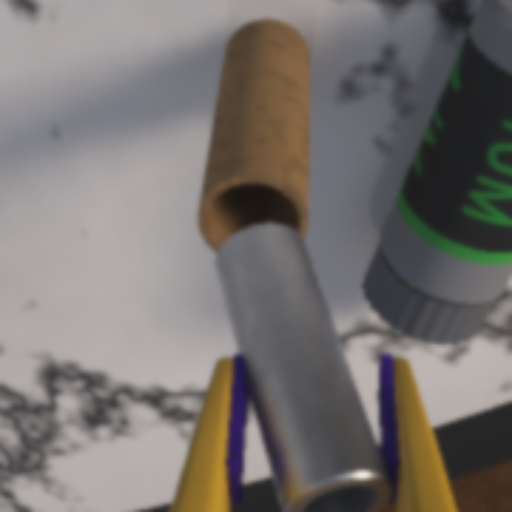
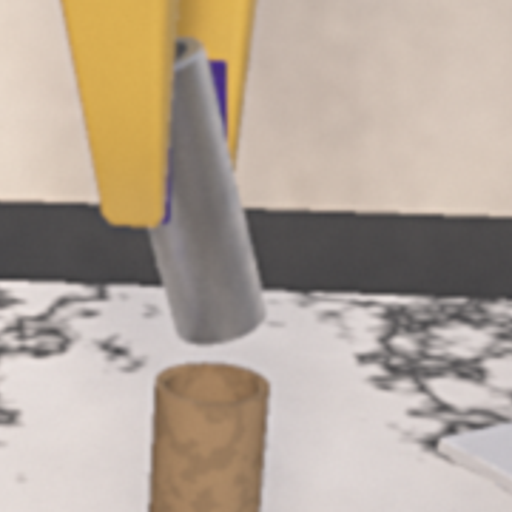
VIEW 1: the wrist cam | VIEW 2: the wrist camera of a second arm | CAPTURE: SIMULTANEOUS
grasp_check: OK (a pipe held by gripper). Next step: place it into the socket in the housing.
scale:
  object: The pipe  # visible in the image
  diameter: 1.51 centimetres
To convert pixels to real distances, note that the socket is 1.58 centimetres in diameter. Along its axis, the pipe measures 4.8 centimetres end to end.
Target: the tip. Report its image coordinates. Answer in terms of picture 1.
(260, 257)
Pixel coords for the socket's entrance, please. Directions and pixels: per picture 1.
(252, 222)
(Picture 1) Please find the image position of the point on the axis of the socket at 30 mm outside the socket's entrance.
(243, 335)
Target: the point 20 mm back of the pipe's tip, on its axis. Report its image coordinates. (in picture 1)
(289, 350)
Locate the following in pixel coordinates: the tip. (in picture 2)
(220, 321)
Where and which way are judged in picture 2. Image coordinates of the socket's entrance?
(211, 383)
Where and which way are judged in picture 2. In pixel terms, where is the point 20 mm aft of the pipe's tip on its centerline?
(194, 215)
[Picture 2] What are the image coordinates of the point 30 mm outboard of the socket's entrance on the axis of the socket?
(222, 214)
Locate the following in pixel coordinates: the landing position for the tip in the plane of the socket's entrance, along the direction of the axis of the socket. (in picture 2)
(216, 388)
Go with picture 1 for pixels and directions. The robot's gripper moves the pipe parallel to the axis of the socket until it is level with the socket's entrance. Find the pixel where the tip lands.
(263, 214)
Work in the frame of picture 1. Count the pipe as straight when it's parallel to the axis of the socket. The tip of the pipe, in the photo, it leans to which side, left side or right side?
left
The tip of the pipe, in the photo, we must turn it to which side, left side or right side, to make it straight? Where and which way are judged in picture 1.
right
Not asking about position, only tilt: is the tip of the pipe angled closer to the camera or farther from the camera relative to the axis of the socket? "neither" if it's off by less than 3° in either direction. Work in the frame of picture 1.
closer
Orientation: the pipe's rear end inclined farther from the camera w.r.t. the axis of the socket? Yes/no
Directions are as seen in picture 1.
yes
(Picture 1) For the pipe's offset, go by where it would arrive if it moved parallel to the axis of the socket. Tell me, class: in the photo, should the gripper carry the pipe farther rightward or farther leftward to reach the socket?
It should carry it farther leftward.
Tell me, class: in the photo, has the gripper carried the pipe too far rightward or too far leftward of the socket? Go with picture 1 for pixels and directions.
It has carried it too far rightward.
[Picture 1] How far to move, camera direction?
1.8 mm away from the camera.
